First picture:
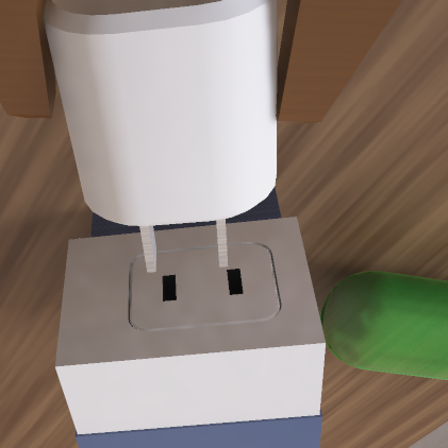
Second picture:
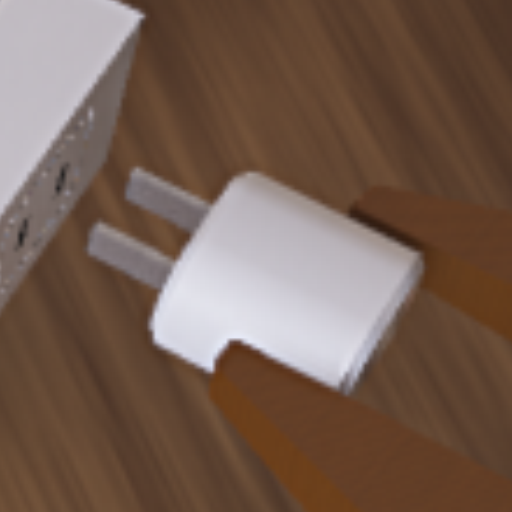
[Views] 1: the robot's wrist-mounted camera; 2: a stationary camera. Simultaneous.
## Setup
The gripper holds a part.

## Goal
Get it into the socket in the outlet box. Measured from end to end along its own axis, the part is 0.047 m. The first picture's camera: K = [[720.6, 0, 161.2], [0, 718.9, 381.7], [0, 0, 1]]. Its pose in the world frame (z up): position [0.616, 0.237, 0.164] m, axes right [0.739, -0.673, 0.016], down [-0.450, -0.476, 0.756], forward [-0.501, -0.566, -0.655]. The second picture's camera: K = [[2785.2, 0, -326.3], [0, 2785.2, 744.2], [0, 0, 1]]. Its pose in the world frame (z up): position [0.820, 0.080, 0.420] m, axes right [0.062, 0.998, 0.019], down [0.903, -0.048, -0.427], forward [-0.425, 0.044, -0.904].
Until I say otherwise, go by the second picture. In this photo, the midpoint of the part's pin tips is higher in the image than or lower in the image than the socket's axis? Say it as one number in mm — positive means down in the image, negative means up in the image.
-4.4
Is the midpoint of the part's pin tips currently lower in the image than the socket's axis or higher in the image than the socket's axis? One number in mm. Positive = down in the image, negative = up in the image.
-4.4
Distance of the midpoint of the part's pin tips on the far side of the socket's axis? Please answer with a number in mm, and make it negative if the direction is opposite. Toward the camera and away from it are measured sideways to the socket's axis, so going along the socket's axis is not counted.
-2.5
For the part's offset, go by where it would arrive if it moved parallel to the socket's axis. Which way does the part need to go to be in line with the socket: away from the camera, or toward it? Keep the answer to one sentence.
It needs to go away from the camera.
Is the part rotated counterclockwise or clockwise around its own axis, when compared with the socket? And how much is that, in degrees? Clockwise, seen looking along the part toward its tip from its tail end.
2.1° clockwise
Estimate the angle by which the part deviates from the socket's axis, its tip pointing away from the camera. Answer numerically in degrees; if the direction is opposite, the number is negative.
0.0
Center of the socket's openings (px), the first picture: (202, 284)
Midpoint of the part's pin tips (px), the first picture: (187, 259)
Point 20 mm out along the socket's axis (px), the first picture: (193, 197)
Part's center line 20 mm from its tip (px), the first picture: (176, 161)
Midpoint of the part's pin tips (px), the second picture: (110, 209)
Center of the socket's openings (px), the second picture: (41, 206)
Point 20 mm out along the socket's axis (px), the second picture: (153, 263)
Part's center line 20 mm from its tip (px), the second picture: (224, 267)
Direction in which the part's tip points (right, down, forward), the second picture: [-0.84, -0.49, 0.21]
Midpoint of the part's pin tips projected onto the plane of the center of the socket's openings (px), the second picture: (52, 179)
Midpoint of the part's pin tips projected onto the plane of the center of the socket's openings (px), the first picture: (192, 301)
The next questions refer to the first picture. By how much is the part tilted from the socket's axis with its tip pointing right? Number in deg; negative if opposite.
0.0
